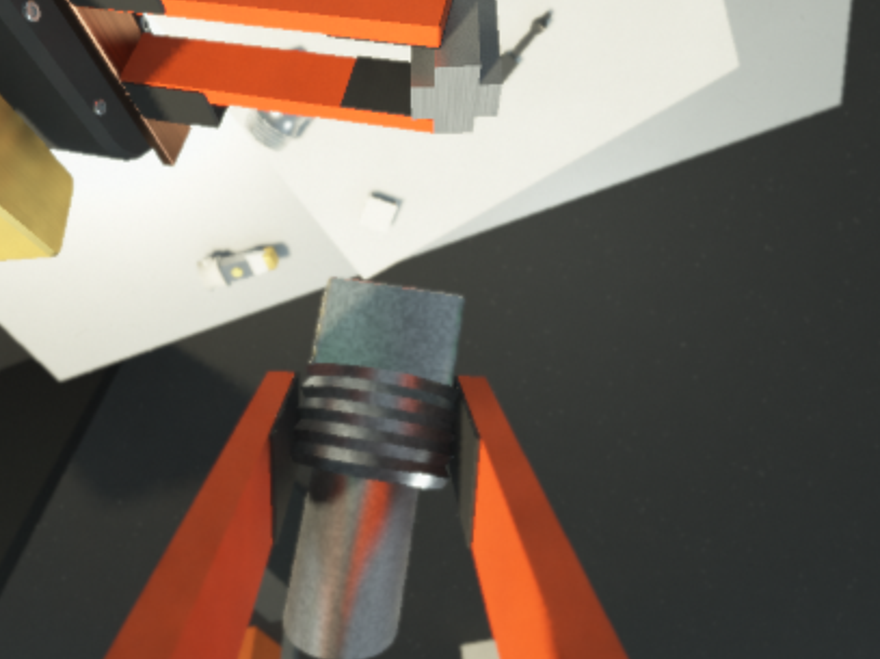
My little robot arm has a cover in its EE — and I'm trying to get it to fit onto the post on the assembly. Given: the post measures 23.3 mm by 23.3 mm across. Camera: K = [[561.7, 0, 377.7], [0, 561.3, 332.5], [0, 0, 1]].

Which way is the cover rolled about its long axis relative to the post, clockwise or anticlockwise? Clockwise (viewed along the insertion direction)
clockwise

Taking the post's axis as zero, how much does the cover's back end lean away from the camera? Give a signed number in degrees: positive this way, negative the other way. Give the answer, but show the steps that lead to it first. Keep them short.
If it were straight, the cover would be seen about 65° from end-on
It's seen about 75° from end-on
Its back end leans 75 - 65 = 10° further from the camera, so its leading end points nearer to the camera
Answer: 10

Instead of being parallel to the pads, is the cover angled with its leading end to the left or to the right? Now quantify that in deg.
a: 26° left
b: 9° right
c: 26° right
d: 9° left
b

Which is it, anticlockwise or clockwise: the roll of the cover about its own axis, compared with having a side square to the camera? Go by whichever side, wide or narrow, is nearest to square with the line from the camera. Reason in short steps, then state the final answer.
Across its leading end, its midline runs from (335, 295) to (459, 314)
Square to the camera, that would run from (334, 293) to (459, 315)
So it's rolled about 4° anticlockwise
Answer: anticlockwise

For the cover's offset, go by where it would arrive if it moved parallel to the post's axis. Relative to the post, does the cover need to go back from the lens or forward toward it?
Back from the lens, 4.9 mm.

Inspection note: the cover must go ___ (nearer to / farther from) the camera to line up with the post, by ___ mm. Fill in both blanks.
Farther from, 4.9 mm
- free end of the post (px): (455, 102)
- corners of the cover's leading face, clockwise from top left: (326, 274), (466, 296), (454, 328), (342, 311)
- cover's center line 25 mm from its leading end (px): (376, 419)
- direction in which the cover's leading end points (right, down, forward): [0.17, -0.96, 0.21]
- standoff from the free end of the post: 60.9 mm
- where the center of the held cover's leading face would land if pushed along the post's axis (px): (400, 90)
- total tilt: 13°
